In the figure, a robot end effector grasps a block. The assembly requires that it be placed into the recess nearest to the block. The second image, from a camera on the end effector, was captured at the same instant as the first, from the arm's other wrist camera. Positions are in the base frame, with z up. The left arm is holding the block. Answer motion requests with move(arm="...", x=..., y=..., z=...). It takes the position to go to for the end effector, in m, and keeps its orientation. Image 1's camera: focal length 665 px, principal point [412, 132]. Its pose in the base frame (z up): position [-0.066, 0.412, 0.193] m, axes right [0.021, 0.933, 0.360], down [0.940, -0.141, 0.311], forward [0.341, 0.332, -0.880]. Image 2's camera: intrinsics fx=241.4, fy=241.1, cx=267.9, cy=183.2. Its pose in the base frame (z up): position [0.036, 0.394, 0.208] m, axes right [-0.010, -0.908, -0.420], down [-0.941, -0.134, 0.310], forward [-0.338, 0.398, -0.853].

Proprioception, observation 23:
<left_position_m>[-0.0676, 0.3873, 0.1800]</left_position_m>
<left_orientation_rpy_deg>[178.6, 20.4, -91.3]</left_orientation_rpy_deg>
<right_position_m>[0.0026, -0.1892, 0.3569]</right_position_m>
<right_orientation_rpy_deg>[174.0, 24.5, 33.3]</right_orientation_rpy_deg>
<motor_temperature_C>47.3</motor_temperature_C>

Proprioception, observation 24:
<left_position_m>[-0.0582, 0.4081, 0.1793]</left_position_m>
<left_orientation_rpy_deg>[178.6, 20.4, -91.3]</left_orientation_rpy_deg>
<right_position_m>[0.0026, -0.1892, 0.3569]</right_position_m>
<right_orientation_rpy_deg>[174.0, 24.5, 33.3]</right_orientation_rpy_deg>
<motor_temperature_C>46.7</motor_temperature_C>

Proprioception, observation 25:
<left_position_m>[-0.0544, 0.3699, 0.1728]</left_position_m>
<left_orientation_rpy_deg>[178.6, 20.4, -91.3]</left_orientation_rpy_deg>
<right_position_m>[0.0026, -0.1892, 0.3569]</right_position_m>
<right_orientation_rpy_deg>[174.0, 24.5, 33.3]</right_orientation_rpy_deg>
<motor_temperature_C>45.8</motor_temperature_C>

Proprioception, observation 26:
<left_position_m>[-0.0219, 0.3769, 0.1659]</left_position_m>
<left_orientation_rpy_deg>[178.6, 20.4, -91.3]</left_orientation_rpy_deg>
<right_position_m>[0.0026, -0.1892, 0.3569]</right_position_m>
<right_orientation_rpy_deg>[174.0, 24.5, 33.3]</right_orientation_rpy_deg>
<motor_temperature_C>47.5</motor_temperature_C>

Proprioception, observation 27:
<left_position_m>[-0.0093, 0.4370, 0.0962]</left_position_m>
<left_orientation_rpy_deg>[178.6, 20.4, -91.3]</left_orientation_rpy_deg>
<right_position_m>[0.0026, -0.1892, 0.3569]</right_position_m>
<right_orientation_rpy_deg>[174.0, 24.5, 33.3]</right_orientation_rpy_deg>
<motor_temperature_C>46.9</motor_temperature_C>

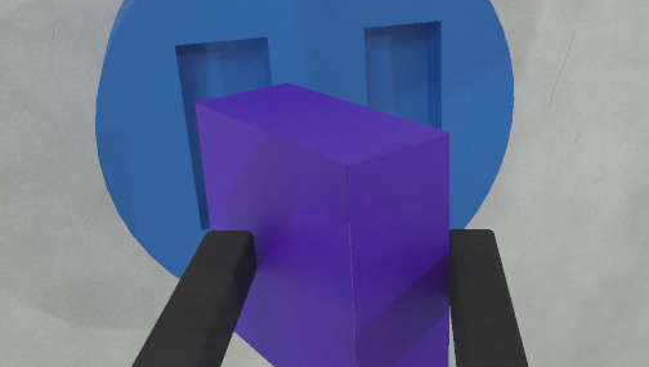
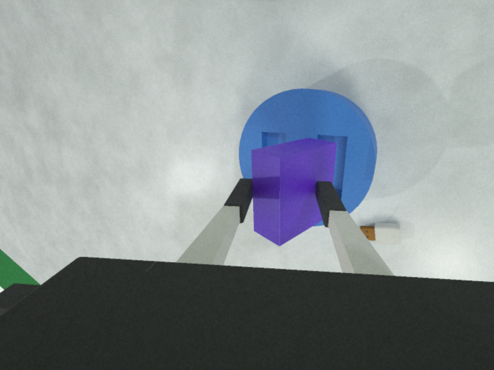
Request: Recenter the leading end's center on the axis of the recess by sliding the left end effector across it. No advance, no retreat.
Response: move(arm="left", x=-0.0121, y=0.4373, z=0.0962)
